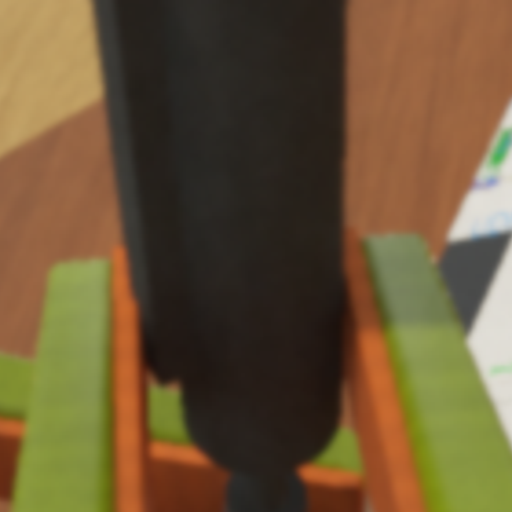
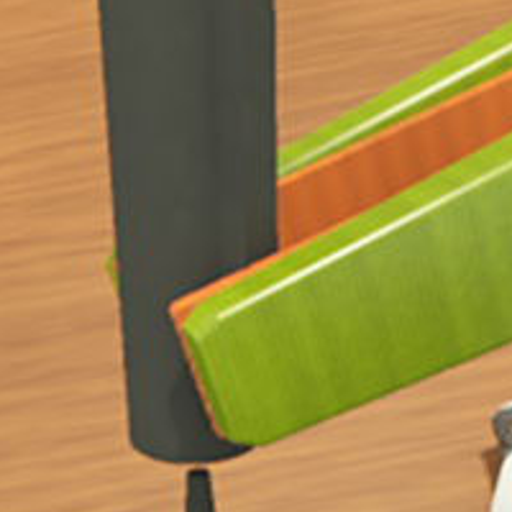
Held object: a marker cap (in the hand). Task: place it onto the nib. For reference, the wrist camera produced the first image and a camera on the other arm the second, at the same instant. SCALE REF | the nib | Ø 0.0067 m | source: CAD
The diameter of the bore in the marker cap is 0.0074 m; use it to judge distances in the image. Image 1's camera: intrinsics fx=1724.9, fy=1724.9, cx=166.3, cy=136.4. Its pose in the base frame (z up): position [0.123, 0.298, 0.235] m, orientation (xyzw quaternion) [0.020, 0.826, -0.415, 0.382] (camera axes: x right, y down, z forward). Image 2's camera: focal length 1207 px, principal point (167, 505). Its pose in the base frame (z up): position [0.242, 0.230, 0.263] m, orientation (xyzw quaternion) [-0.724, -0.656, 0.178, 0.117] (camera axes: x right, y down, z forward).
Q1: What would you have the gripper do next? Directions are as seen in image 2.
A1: It's lined up and straight, so slide it straight on.
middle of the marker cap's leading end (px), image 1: (262, 410)
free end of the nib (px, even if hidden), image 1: (263, 435)
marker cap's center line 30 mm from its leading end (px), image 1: (247, 101)
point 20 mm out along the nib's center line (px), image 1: (254, 251)
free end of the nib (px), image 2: (198, 472)
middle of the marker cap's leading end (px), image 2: (196, 438)
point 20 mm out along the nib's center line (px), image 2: (187, 228)
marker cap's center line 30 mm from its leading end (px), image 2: (179, 43)
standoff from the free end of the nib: 3.0 mm
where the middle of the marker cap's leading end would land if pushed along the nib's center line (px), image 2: (198, 472)
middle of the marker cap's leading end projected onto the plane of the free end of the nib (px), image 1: (263, 435)
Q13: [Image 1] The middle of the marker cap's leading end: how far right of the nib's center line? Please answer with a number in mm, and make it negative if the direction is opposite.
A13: 0.0
